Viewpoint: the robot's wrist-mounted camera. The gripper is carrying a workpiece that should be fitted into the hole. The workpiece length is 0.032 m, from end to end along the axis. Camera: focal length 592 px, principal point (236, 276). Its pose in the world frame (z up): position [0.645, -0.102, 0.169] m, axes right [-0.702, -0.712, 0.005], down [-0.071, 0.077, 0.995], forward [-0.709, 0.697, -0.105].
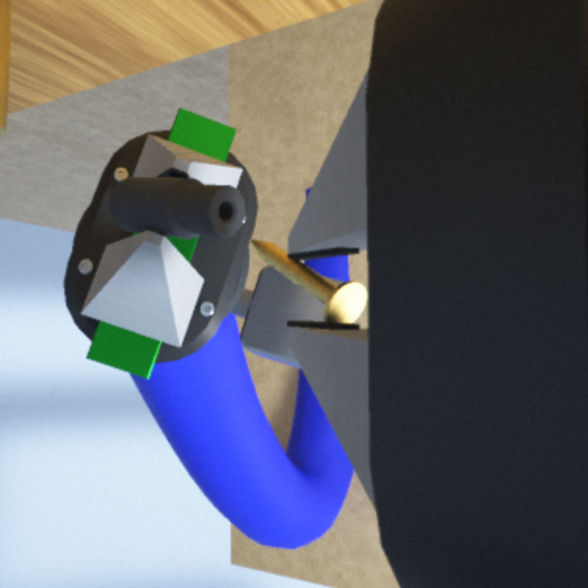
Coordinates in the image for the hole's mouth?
(227, 211)

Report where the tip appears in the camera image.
(251, 240)

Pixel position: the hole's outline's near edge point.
(220, 210)

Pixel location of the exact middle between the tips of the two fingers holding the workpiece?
(296, 290)

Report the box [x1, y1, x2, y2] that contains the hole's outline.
[220, 201, 235, 221]

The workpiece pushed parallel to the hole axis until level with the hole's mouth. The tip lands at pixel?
(229, 237)

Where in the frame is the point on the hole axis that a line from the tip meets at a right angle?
(249, 212)

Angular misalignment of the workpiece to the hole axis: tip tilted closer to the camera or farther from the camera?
farther

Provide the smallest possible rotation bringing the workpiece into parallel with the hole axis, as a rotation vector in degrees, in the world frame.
[19, -1, -7]

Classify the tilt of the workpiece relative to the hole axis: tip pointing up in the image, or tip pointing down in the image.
up

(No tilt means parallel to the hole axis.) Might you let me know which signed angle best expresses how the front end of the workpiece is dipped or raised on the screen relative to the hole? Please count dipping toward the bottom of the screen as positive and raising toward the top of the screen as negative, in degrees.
-18°

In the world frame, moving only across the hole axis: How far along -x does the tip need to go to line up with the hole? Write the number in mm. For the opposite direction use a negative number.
-1.8

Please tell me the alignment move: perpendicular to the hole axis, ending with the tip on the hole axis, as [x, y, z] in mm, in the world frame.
[1.8, -1.2, -5.8]

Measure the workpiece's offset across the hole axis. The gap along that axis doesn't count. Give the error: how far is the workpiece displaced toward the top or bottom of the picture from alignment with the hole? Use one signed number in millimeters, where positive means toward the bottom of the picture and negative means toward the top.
+6.0 mm

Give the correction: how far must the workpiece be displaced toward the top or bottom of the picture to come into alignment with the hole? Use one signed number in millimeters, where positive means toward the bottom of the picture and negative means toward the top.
-6.0 mm

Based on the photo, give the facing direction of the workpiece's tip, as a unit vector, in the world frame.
[-0.12, 0.86, -0.50]

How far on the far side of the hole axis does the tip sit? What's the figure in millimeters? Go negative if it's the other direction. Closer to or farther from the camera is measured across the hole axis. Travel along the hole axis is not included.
1.4
